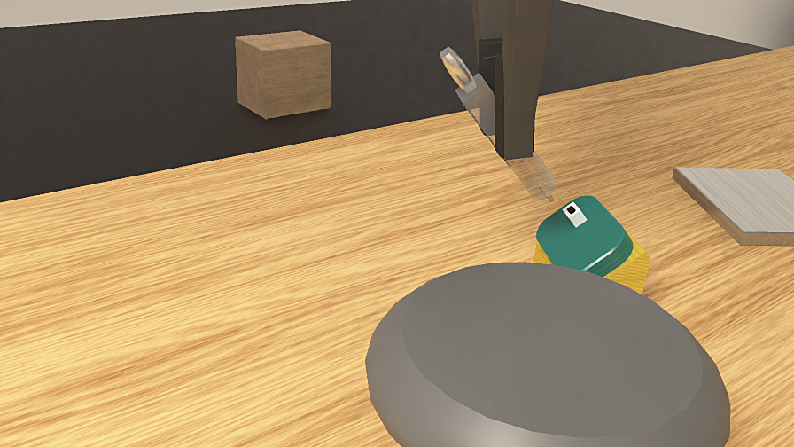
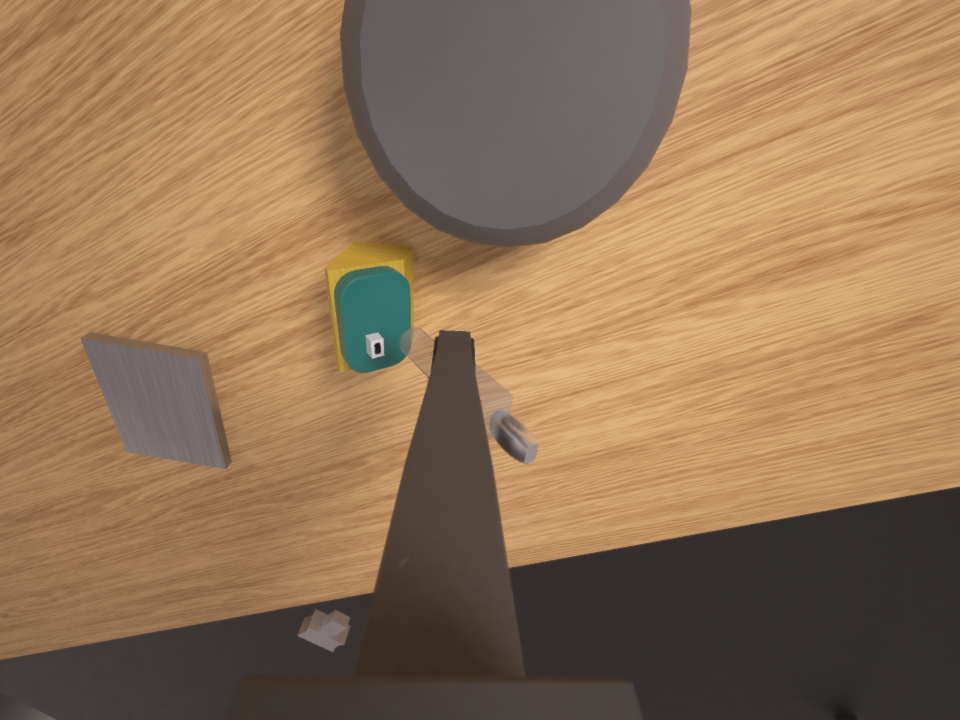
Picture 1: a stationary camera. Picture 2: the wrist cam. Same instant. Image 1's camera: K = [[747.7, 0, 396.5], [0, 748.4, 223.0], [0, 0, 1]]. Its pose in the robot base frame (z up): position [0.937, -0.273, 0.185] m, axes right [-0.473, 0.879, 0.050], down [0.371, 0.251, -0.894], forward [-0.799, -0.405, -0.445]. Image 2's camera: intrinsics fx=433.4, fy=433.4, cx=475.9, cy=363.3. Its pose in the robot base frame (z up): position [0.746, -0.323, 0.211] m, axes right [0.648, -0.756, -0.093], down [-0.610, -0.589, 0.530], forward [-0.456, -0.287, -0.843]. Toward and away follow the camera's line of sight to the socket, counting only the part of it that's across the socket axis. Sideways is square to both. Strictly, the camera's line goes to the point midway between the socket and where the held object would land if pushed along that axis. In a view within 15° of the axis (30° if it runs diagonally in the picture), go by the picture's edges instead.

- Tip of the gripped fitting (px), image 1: (550, 198)
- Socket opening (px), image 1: (571, 209)
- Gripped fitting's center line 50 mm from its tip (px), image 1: (486, 109)
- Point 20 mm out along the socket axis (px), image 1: (548, 178)
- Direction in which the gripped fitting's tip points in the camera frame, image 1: [0.59, 0.68, 0.44]
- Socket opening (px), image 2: (377, 348)
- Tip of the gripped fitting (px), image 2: (407, 335)
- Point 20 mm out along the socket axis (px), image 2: (396, 369)
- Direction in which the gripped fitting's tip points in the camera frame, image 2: [-0.56, -0.48, 0.68]
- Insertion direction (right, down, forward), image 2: [-0.56, -0.48, 0.68]
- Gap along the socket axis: 21.0 mm
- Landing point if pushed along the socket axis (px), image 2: (385, 314)
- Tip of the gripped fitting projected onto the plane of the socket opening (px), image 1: (575, 232)
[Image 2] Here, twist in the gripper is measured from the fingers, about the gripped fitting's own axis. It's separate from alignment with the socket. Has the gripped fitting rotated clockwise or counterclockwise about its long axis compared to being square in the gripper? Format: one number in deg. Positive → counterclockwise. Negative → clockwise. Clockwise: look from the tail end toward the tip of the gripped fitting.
-3
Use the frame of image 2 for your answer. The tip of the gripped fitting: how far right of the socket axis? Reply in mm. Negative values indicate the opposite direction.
13.0
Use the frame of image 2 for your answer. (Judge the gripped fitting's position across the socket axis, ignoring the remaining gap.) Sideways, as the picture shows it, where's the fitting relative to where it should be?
Too far right
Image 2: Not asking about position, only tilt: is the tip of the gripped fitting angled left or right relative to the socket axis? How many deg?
0°
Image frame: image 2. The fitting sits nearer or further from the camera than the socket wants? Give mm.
Nearer, 10.4 mm.
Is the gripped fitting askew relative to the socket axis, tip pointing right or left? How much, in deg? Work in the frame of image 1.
0°
